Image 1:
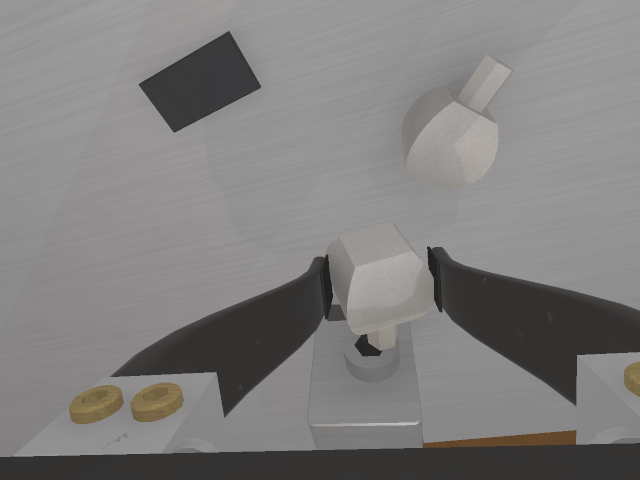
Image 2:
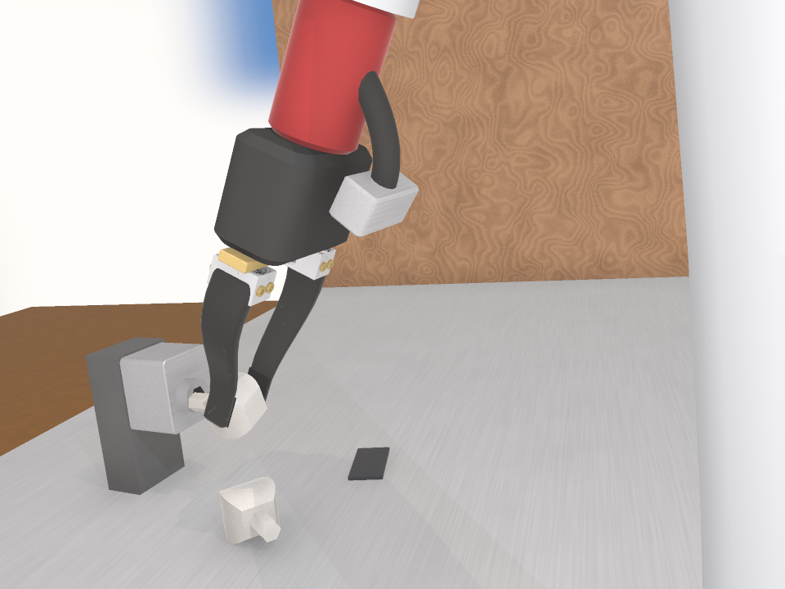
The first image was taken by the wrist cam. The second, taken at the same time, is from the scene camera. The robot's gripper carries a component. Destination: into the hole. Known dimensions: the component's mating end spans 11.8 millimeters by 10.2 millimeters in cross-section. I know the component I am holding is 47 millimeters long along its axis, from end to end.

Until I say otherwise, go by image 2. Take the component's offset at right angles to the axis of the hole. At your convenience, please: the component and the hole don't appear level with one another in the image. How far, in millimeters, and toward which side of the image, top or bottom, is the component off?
Toward the bottom, 4 mm
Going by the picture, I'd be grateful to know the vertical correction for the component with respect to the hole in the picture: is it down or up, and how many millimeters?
Up, 4 mm
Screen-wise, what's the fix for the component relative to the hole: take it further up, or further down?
Take it further up on the screen.
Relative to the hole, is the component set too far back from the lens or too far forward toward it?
Too far forward toward the lens, 4 mm.
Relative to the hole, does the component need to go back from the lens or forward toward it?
Back from the lens, 4 mm.
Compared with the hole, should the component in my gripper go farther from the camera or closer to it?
It should go farther from the camera.
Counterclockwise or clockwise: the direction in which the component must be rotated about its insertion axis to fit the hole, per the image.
clockwise
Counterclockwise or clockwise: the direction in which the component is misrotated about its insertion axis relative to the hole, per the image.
counterclockwise
